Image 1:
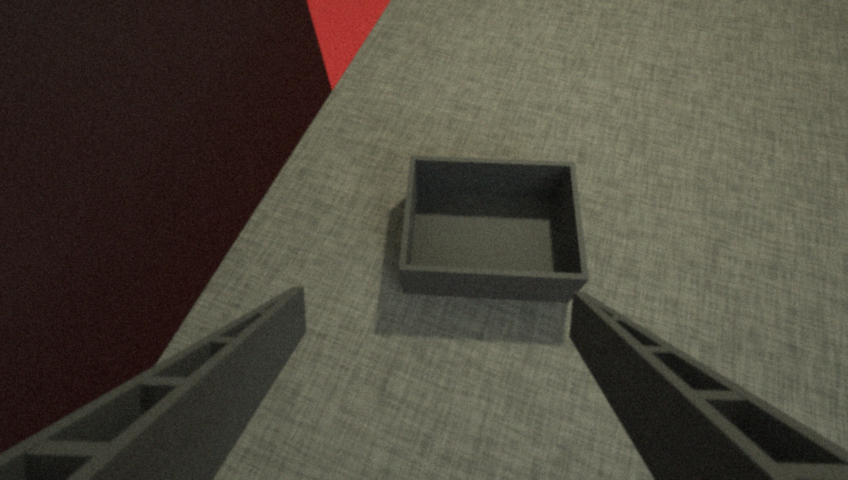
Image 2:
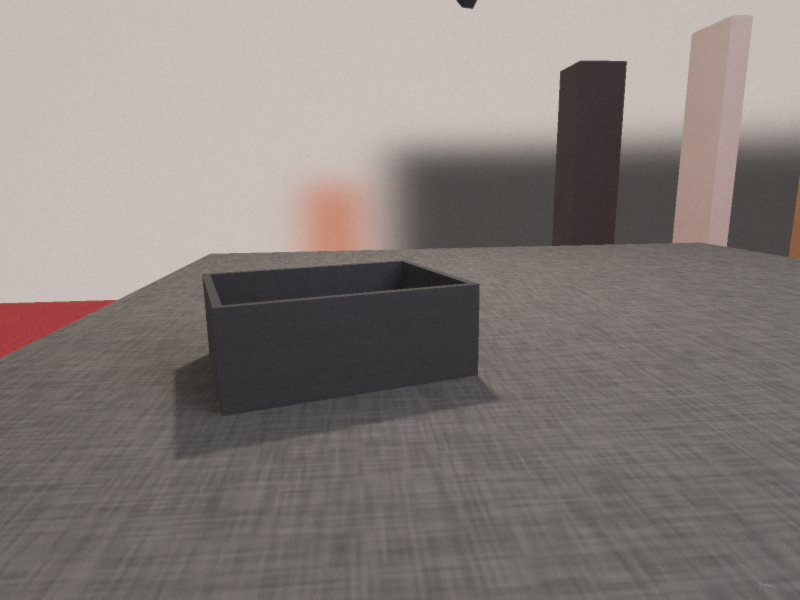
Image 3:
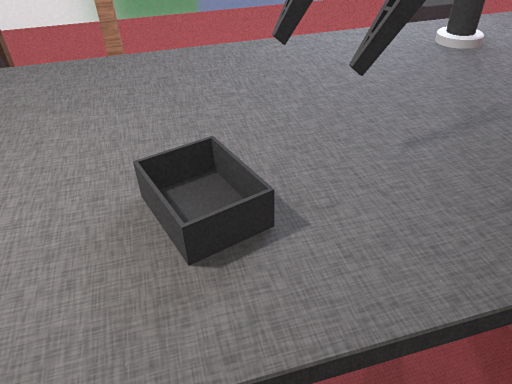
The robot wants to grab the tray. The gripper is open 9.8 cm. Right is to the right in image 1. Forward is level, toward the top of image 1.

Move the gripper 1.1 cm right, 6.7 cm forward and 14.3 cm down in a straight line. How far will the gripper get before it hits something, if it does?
About 12.5 cm
